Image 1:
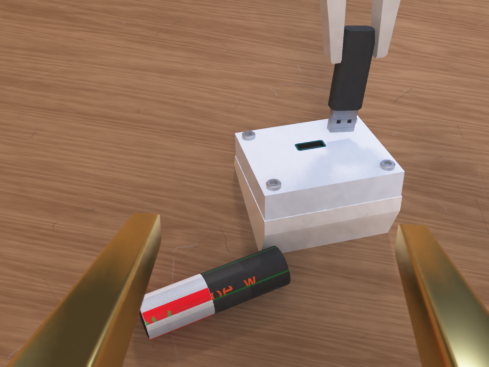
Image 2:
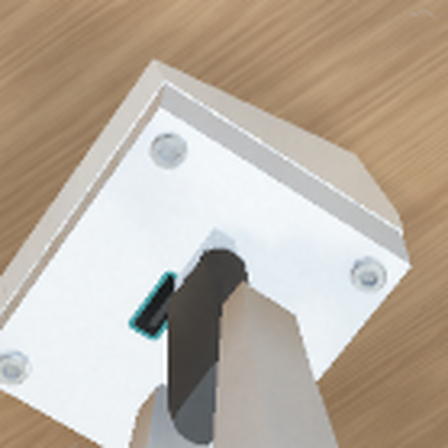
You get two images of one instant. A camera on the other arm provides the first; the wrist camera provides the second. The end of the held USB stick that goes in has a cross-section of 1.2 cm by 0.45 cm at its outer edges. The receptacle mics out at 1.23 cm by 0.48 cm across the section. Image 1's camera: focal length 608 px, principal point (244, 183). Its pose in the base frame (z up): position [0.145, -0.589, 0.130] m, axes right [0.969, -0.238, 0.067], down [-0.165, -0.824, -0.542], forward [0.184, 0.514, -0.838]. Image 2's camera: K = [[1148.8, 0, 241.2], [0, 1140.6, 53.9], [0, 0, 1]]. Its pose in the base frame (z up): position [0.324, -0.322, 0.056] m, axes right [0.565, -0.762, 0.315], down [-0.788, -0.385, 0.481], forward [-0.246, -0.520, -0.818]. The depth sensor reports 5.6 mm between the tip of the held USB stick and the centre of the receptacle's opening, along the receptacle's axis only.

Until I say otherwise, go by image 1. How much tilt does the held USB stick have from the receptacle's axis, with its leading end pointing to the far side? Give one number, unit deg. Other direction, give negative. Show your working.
Leading end at (340, 130)
30 mm back along its center line: (351, 69)
If it were straight, that would be at (344, 70)
The difference has a component of 1.3 px to the far side
At about 0.97 px/mm, that's 1.3 / 0.97 = 1.3 mm
Its back end leans asin(1.3 / 30) = 2° that way, so its leading end points to the near side
=> -2
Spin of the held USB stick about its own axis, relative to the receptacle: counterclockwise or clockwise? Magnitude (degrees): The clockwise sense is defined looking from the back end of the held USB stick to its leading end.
clockwise, 1°
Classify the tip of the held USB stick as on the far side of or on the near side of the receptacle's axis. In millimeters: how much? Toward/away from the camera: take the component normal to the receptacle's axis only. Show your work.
Image 1: leading end at (340, 130), receptacle at (310, 145)
Image 2: leading end at (204, 260), receptacle at (161, 306)
Let g be the gap along the axis, d the offset away from image 1's camera, and s the offset to the right in image 1
s ≈ 13.4 mm
In image 1 it looks 7.5 mm out along the axis: 0.85 g + 0.53 d - 0.01 s = 7.5
In image 2 it looks -8.5 mm out along the axis: 0.5 g - 0.65 d - 0.57 s = -8.5
Solving: g = 5.5 mm, d = 5.6 mm
=> far side, 5.6 mm
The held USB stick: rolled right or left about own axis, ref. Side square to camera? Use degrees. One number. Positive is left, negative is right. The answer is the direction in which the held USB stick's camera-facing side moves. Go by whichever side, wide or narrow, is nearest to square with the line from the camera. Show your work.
Across its leading end, its midline runs from (328, 130) to (352, 129)
Square to the camera, that would run from (327, 127) to (353, 132)
So it's rolled about 25° right
=> -25
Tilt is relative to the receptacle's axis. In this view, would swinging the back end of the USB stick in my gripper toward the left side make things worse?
No
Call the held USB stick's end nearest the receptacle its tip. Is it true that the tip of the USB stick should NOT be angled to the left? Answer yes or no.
yes
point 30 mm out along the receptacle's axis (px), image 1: (312, 86)
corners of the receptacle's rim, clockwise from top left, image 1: (296, 144), (321, 140), (324, 145), (299, 150)
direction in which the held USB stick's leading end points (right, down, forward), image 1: [-0.08, 0.83, 0.55]
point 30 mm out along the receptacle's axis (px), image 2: (148, 404)
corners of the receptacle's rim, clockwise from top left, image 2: (169, 274), (191, 287), (154, 337), (132, 324)
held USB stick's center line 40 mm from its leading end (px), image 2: (213, 370)
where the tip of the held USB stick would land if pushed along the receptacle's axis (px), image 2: (205, 245)
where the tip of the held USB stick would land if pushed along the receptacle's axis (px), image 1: (339, 140)
